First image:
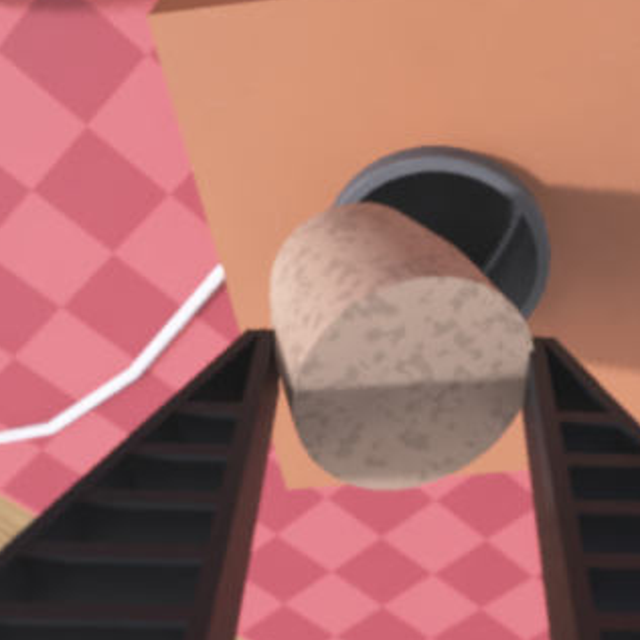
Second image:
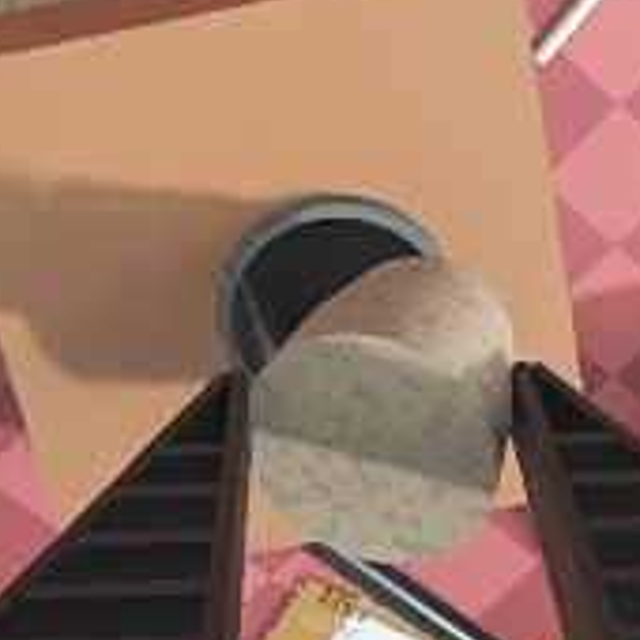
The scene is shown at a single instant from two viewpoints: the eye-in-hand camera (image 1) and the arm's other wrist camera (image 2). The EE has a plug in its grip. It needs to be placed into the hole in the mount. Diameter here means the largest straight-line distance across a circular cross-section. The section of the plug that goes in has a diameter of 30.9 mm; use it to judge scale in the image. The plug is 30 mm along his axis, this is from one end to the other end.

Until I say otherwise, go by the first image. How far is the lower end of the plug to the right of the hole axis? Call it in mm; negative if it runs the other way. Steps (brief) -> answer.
Leading end at [352, 280], hole at [435, 266]
Gap along the axis ≈ 6.2 mm
Pushed straight in, it lands at [355, 259]
Its miss has a component of 80.4 px to the left
Scale that way ≈ 6.45 px/mm
Offset = 80.4 / 6.45 = 12.5 mm
Final answer: -12.5
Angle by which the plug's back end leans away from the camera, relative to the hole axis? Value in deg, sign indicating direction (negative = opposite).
-3
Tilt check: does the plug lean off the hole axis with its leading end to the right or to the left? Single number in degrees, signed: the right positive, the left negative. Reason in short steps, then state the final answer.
Leading end at [352, 280]
30 mm back along its center line: [417, 390]
If it were straight, that would be at [334, 402]
The difference has a component of 81.1 px to the right
At about 7.83 px/mm, that's 81.1 / 7.83 = 10.4 mm
Its back end leans asin(10.4 / 30) = 20° that way, so its leading end points to the left
Final answer: -20
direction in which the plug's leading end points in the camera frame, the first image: [-0.34, -0.59, 0.73]
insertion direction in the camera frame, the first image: [0.01, -0.65, 0.76]
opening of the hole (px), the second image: [337, 317]
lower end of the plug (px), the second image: [426, 336]
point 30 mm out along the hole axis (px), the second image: [348, 422]
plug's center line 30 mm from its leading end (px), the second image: [367, 451]
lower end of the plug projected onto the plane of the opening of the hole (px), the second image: [421, 316]
